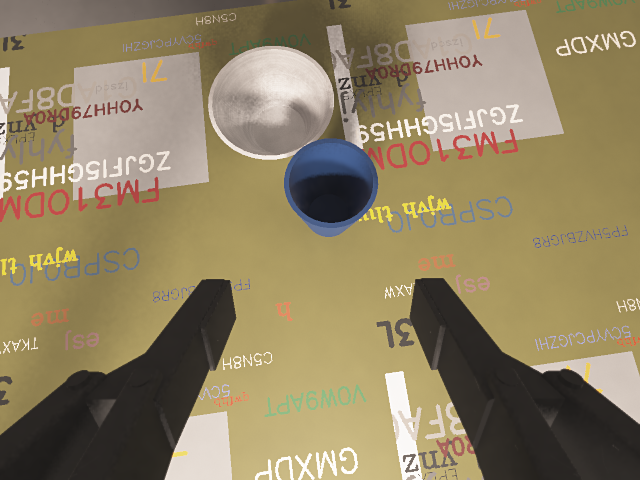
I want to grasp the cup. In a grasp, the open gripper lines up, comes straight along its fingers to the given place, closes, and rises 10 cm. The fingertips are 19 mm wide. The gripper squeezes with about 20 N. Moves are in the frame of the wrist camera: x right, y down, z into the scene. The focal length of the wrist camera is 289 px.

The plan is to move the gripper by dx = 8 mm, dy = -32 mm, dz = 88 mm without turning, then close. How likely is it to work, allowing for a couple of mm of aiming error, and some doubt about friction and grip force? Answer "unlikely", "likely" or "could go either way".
unlikely

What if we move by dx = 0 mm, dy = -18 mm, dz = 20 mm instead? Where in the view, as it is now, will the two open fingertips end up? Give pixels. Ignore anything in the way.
(246, 252) and (398, 251)

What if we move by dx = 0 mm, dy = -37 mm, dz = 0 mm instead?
(233, 209) and (411, 207)

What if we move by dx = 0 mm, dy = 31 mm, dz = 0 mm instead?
(233, 375) and (411, 375)

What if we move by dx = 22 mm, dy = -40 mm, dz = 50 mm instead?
(297, 212) and (421, 211)

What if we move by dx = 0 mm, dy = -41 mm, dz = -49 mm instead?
(171, 166) and (478, 164)

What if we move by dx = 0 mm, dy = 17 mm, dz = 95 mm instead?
(272, 295) and (370, 294)

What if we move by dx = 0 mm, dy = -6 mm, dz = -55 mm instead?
(157, 325) and (497, 324)

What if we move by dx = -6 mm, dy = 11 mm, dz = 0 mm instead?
(219, 326) and (397, 325)
